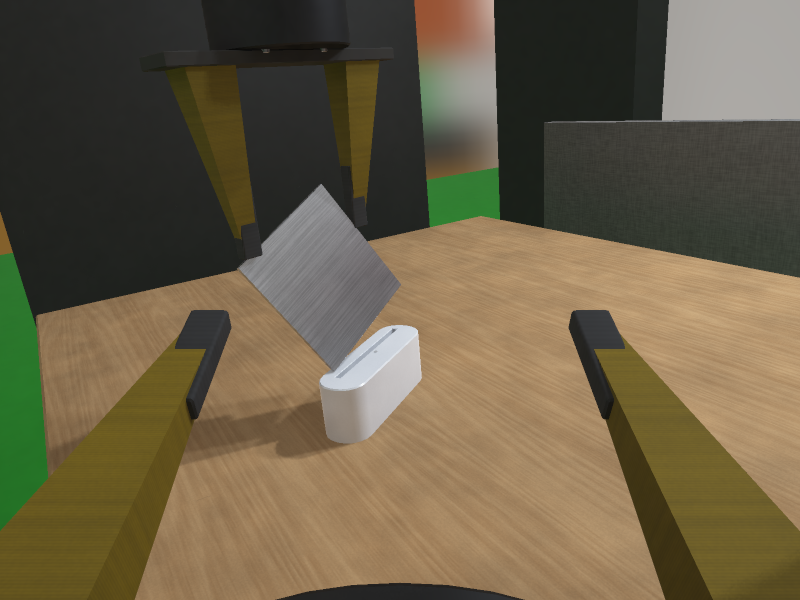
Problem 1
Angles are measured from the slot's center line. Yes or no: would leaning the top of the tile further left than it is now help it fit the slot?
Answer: no
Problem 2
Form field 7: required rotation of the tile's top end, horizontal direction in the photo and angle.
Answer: Right, 31°
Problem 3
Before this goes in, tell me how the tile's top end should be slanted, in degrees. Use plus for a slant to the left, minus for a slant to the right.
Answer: -31°
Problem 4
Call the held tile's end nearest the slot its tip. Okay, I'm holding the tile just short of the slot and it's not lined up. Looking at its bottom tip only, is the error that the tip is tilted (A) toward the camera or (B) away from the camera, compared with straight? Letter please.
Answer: B
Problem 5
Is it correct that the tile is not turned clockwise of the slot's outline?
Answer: No
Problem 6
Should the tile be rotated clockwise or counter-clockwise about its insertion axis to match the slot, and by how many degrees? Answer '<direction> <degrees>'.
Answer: counter-clockwise 18
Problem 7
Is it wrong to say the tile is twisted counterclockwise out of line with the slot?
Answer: Yes
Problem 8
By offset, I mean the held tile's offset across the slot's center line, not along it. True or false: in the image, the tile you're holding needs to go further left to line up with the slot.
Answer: True
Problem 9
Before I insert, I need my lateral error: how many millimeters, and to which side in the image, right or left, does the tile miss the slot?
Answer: 2 mm, right
